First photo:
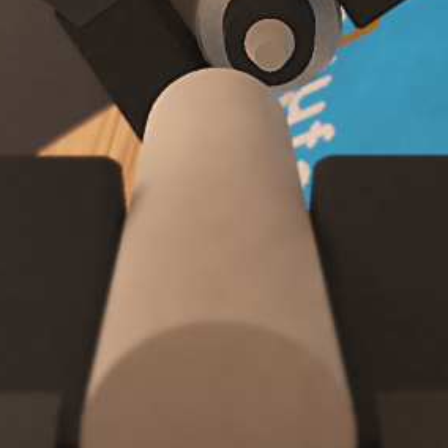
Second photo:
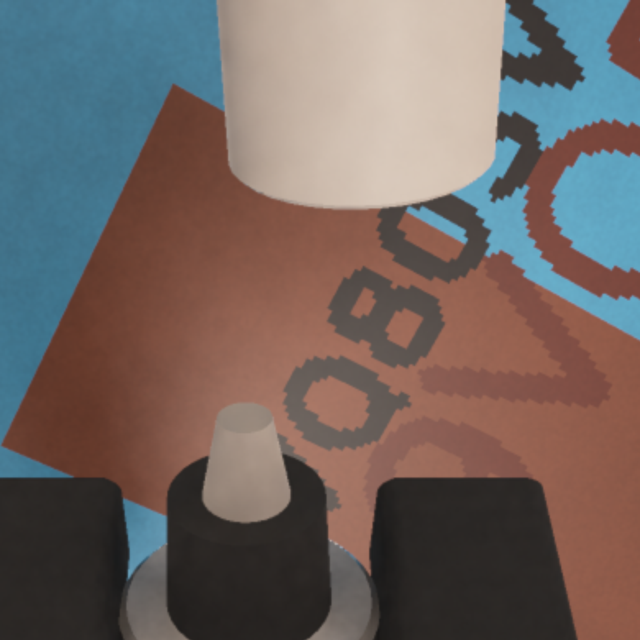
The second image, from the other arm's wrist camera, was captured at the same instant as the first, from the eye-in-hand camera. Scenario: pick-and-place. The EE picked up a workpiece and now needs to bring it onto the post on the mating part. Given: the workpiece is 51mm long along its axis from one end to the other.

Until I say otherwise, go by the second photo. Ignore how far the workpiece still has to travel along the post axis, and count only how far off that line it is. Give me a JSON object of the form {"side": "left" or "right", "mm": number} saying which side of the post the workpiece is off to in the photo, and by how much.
{"side": "right", "mm": 6.3}

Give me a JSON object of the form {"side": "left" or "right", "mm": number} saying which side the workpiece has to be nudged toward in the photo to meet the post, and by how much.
{"side": "left", "mm": 6.3}

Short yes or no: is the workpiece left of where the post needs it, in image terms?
No

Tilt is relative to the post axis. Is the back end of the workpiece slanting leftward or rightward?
It slants leftward.
